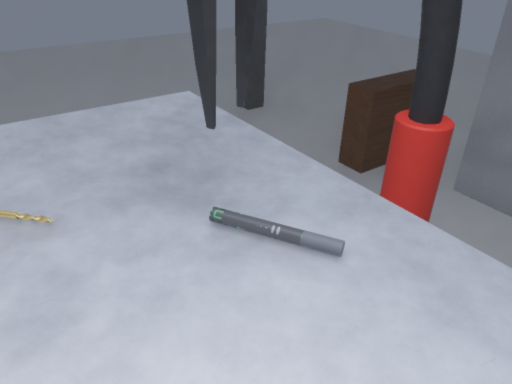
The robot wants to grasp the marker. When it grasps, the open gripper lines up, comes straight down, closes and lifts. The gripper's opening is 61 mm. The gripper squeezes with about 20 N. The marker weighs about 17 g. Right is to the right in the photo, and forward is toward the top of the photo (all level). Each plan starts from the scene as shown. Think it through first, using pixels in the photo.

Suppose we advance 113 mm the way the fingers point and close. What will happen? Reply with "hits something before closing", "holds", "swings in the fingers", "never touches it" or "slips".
Open fingertips: (214, 232) and (238, 203)
Their height above the table: 2 mm
Way in: clear.
The fingers overlap it by 14 mm from their tips.
Width at the pads: 16 mm
Once gripped, the pads press on it about 5° from head-on.
Weight: about 17 g
Center of mass: (274, 230), 57 mm horizontally from the middle of where it's gripped
The pads can hold that.
Answer: holds

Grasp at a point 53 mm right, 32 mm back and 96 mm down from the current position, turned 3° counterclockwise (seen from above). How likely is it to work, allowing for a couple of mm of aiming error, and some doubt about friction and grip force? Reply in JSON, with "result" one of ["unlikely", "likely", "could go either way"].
Open fingertips: (269, 239) and (286, 207)
Their height above the table: 19 mm
Way in: clear.
Between the pads: nothing. They close 3 mm short of it.
Answer: {"result": "unlikely"}

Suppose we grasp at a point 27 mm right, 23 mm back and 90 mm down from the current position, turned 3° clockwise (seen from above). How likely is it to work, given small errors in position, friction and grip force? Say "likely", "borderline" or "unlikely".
Open fingertips: (238, 227) and (265, 197)
Their height above the table: 25 mm
Way in: clear.
Between the pads: nothing. They close 9 mm short of it.
Answer: unlikely

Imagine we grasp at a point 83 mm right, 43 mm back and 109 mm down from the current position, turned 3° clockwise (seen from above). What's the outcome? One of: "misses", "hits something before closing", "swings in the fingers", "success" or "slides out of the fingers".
Open fingertips: (297, 257) and (318, 224)
Their height above the table: 6 mm
Way in: clear.
The fingers overlap it by 10 mm from their tips.
Width at the pads: 16 mm
Once gripped, the pads press on it head-on.
Weight: about 17 g
Center of mass: (274, 230), 36 mm horizontally from the middle of where it's gripped
The pads can hold that.
Answer: success

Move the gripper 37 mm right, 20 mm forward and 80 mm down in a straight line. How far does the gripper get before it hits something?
Path of the gripper's tip: (226, 117) to (262, 182)
Height above the table: 115 mm to 35 mm
Nothing is in the way.
Answer: All the way

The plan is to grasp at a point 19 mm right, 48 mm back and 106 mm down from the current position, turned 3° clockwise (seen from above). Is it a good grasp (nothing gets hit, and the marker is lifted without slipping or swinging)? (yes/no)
Open fingertips: (229, 257) and (258, 223)
Their height above the table: 9 mm
Way in: a finger hits the marker at (261, 219).
Answer: no

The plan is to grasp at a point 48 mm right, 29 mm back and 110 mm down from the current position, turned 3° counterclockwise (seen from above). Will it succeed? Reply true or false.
Open fingertips: (264, 249) and (281, 216)
Their height above the table: 6 mm
Way in: clear.
The fingers overlap it by 10 mm from their tips.
Width at the pads: 15 mm
Once gripped, the pads press on it head-on.
Weight: about 17 g
Center of mass: (274, 230), 1 mm horizontally from the middle of where it's gripped
The pads can hold that.
Answer: true

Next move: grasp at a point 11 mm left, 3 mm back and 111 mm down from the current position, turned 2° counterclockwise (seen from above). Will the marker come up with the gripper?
Open fingertips: (204, 233) and (228, 203)
Their height above the table: 4 mm
Way in: clear.
The fingers overlap it by 12 mm from their tips.
Width at the pads: 15 mm
Once gripped, the pads press on it head-on.
Weight: about 17 g
Center of mass: (274, 230), 66 mm horizontally from the middle of where it's gripped
The pads can hold that.
Answer: Yes
